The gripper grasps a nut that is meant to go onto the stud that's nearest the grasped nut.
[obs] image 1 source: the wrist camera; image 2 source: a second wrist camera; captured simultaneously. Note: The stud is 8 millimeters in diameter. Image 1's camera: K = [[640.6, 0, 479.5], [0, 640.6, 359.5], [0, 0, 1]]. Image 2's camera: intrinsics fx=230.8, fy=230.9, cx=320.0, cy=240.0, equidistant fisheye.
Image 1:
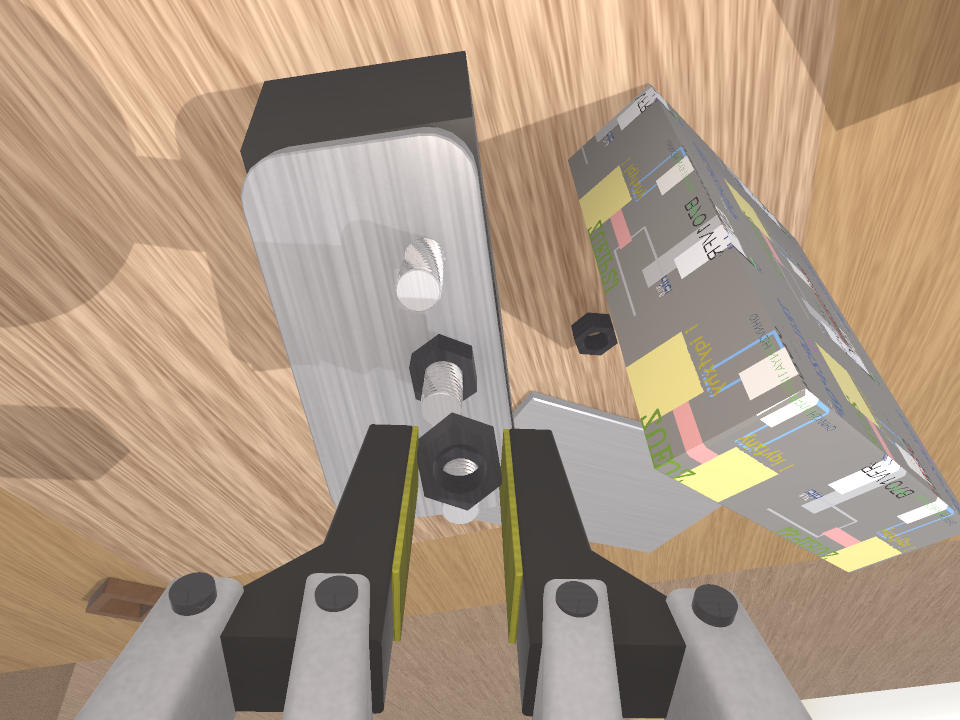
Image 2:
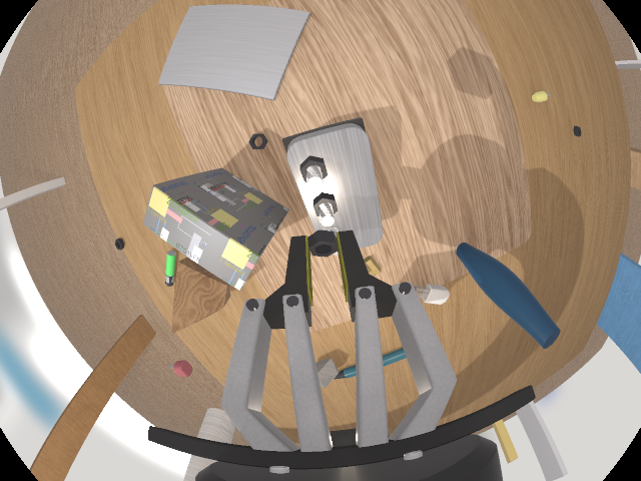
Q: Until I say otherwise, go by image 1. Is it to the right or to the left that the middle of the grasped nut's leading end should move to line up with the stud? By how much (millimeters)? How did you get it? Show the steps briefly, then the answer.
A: Leading end at (459, 452), stud at (441, 410)
Gap along the axis ≈ 12.9 mm
Pushed straight on, it lands at (460, 412)
Its miss has a component of 19.6 px to the right
Scale that way ≈ 5.36 px/mm
Offset = 19.6 / 5.36 = 3.7 mm
Answer: left, 3.7 mm

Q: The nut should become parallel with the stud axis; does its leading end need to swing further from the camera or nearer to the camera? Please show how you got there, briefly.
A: If it were straight, the nut would be seen about 35° from end-on
It's seen about 23° from end-on
Its back end leans 35 - 23 = 12° nearer to the camera, so its leading end points further from the camera
Answer: nearer

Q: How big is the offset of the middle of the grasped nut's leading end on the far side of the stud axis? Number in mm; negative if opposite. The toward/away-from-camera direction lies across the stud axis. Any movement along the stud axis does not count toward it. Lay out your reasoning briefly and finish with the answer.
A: Image 1: leading end at (459, 452), stud at (441, 410)
Image 2: leading end at (322, 237), stud at (327, 221)
Let g be the gap along the axis, d the offset away from image 1's camera, and s the offset to the right in image 1
s ≈ 3.7 mm
In image 1 it looks 6.8 mm out along the axis: 0.53 g + 0.85 d - 0.02 s = 6.8
In image 2 it looks 7.7 mm out along the axis: 0.62 g - 0.78 d - 0.05 s = 7.7
Solving: g = 12.8 mm, d = 0.1 mm
Answer: 0.1
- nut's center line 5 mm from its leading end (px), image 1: (459, 464)
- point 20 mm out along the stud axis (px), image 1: (435, 476)
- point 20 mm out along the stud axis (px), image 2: (331, 247)
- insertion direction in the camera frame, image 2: [-0.07, -0.68, 0.73]
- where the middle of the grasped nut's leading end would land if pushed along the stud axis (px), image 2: (320, 221)

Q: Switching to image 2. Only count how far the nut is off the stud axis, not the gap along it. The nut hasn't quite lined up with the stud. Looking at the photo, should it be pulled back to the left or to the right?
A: It should be pulled back to the right.
